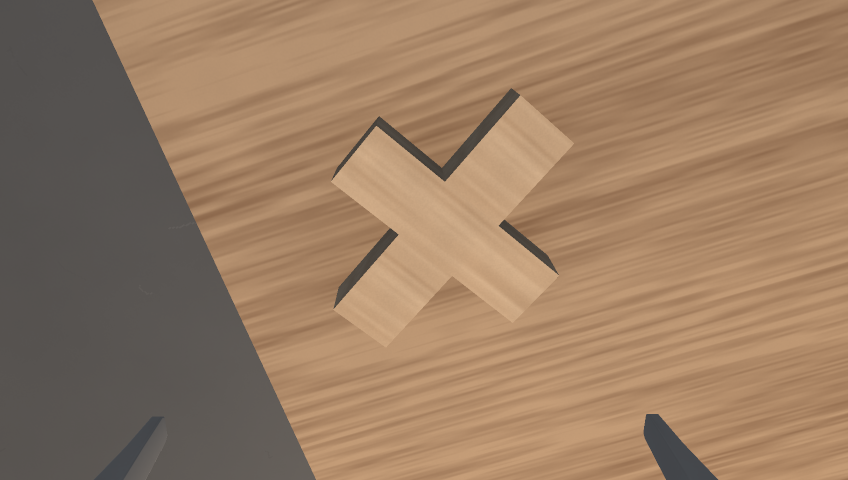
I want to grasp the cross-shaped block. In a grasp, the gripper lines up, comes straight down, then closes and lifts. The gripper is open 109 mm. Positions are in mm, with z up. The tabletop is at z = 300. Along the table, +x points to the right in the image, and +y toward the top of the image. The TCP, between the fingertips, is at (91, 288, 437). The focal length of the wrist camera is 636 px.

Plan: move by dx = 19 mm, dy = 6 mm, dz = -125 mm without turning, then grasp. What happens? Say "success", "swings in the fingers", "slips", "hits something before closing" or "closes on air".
success

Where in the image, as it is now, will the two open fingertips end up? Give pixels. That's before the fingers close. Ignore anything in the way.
(320, 224) and (586, 225)

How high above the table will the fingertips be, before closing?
12 mm
